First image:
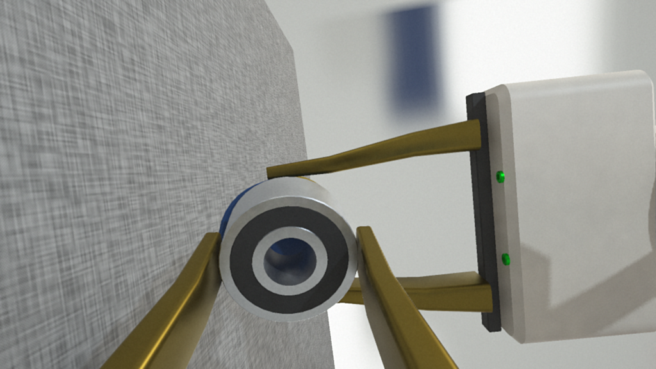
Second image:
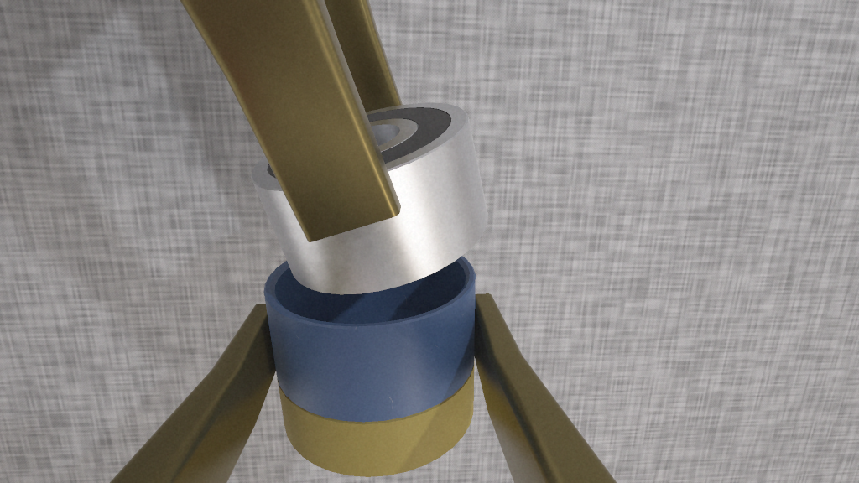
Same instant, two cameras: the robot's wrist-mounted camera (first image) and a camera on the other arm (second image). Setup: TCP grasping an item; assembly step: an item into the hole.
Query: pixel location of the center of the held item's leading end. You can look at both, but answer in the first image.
(288, 234)

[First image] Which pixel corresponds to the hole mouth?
(279, 241)

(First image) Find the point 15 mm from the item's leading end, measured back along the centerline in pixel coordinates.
(289, 252)

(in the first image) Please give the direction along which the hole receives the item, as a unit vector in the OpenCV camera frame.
[0.02, -0.08, 1.00]

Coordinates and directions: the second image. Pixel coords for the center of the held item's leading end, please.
(388, 233)

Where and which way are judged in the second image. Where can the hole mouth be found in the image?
(371, 273)

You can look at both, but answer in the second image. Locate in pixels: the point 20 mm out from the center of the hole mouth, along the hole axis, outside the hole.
(366, 193)

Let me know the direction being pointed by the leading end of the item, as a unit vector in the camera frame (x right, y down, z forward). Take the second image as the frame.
[0.23, 0.85, 0.47]

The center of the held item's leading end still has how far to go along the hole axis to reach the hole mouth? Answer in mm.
12 mm

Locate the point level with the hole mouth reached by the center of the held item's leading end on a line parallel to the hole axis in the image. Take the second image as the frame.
(390, 283)

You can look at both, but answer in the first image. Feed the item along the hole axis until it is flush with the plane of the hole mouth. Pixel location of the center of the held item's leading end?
(292, 228)

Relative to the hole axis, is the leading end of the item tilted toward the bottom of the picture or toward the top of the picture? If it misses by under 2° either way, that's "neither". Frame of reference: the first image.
Up

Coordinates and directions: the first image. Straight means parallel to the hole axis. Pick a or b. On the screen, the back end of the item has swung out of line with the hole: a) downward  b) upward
a

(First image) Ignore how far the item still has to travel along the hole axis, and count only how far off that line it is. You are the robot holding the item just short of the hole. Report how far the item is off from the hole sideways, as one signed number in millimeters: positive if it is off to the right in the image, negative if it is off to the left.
+5 mm

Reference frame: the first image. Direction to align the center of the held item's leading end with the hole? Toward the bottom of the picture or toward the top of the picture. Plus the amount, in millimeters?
Down, 5 mm

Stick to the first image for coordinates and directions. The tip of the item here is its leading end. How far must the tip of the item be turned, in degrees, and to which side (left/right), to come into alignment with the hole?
8 degrees, right

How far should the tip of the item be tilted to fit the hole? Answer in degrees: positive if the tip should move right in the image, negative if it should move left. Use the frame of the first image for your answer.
+8°
